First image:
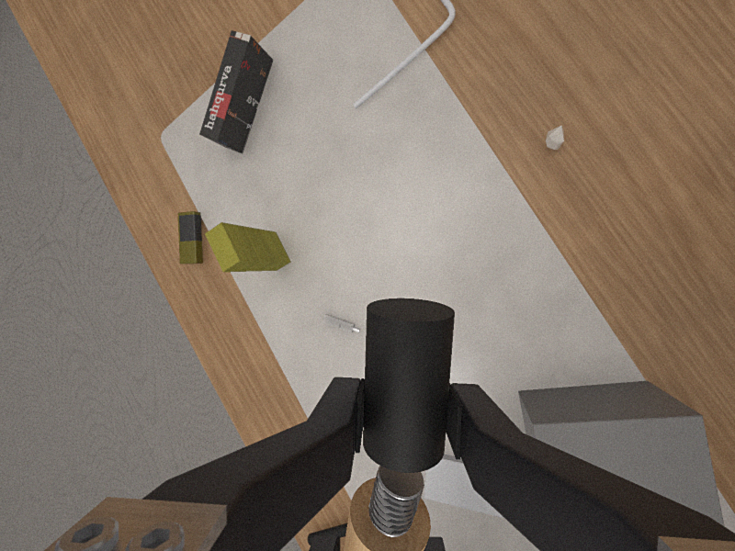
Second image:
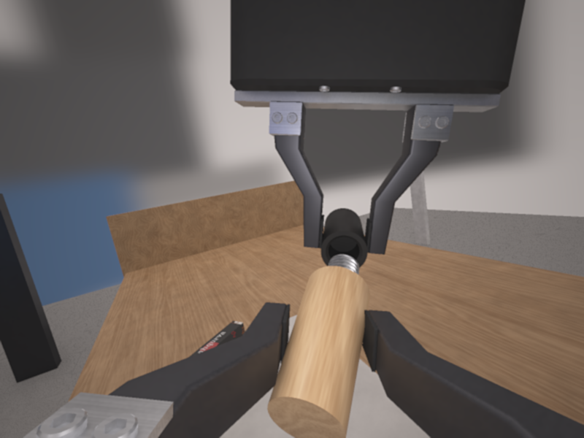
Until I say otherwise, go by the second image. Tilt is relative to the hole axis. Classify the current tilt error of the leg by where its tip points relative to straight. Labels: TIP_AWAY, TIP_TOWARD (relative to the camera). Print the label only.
TIP_TOWARD
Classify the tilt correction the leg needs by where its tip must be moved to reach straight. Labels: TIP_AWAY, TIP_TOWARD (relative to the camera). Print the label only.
TIP_AWAY
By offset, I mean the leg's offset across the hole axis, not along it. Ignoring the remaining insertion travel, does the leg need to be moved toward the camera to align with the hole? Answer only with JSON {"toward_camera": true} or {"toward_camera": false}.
{"toward_camera": true}
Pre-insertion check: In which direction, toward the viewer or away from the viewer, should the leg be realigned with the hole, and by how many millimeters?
Toward the viewer, 1.6 mm
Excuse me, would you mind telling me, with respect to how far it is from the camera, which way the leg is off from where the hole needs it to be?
Too far from the camera
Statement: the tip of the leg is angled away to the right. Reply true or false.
true
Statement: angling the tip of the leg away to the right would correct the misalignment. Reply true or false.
false
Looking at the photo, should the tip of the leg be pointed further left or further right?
It should be pointed further left.
